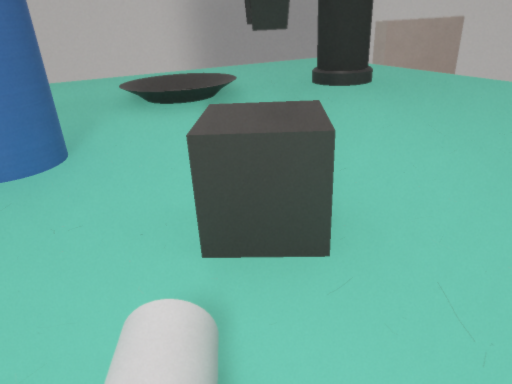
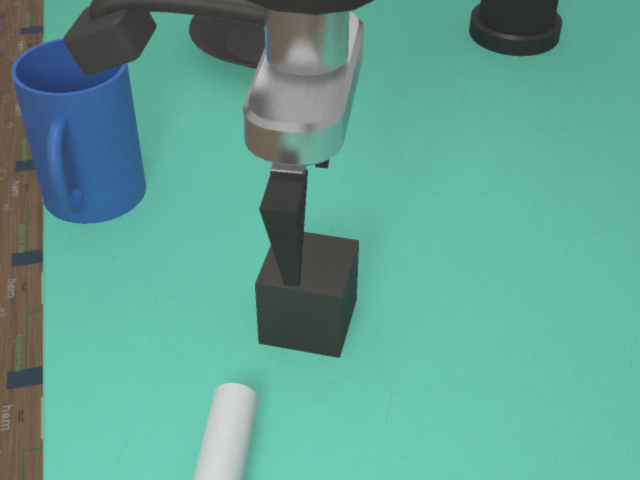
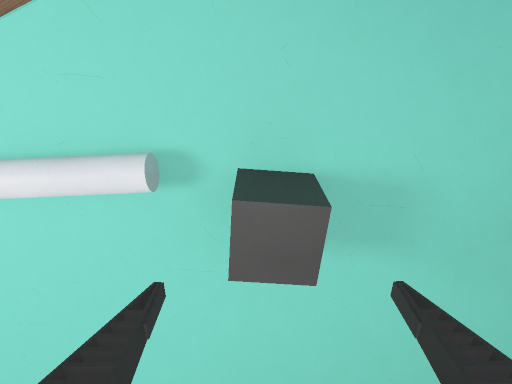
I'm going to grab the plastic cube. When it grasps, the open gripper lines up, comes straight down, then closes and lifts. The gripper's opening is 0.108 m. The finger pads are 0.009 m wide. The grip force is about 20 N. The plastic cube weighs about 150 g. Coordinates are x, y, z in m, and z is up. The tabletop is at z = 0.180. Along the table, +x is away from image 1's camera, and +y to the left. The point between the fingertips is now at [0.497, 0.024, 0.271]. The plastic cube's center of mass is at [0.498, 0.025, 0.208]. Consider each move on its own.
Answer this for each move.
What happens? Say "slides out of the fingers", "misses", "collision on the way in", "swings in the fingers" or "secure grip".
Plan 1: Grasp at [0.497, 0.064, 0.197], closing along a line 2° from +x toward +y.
misses
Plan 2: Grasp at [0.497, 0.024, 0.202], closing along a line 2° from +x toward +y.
secure grip
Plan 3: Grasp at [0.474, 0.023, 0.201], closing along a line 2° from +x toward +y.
secure grip
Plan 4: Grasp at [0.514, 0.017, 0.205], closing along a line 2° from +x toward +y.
secure grip
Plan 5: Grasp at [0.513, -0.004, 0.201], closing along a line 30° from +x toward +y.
slides out of the fingers
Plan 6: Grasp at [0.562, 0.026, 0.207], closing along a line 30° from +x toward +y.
collision on the way in
